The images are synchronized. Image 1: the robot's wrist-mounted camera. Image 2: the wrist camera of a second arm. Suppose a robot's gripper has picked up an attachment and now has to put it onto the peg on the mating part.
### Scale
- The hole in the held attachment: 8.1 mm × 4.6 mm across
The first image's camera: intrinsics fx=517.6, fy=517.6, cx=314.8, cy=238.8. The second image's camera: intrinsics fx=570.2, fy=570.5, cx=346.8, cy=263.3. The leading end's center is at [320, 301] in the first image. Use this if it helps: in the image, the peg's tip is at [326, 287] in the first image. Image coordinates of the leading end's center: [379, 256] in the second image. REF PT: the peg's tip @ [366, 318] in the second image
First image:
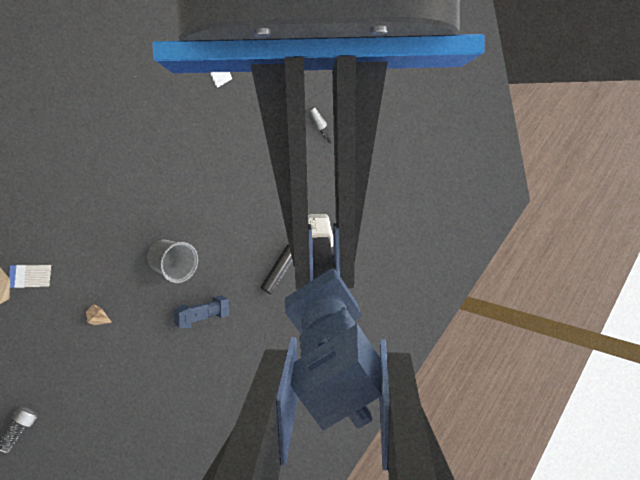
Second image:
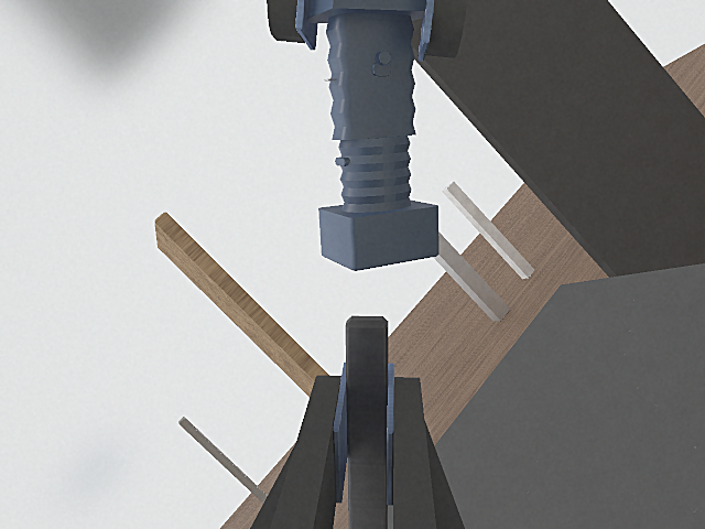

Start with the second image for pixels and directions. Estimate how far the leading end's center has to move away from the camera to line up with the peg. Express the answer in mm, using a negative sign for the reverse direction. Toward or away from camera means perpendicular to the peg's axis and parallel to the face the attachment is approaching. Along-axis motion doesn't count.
+0.2

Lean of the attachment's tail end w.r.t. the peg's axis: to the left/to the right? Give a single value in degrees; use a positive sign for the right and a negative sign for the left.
-2

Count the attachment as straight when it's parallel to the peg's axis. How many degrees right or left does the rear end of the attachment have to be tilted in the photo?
2° right.

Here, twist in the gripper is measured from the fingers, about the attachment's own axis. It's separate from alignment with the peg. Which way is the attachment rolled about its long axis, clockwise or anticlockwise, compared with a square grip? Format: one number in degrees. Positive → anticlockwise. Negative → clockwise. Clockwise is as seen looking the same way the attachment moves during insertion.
+31

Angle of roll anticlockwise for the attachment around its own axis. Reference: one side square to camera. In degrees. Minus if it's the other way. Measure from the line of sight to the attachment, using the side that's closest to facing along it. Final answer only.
+29

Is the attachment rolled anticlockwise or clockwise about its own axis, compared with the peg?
anticlockwise

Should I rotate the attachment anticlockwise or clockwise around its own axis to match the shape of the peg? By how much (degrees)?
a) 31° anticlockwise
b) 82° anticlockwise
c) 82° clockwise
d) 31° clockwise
d

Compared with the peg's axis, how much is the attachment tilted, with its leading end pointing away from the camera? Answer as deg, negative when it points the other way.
0
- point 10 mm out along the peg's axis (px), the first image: [328, 299]
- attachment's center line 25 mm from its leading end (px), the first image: [328, 338]
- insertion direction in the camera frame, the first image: [-0.03, -0.26, 0.96]
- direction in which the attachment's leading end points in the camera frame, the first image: [-0.06, -0.25, 0.97]
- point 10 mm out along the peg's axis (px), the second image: [366, 266]
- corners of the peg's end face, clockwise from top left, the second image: [351, 315], [383, 316], [382, 320], [350, 320]
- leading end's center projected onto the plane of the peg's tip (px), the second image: [379, 318]
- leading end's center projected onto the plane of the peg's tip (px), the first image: [319, 287]

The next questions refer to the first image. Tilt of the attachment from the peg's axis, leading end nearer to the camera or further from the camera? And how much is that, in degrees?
0°

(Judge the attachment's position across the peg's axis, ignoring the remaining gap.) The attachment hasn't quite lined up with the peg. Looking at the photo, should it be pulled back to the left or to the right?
It should be pulled back to the right.

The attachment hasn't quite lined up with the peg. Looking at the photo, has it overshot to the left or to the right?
It has overshot to the left.
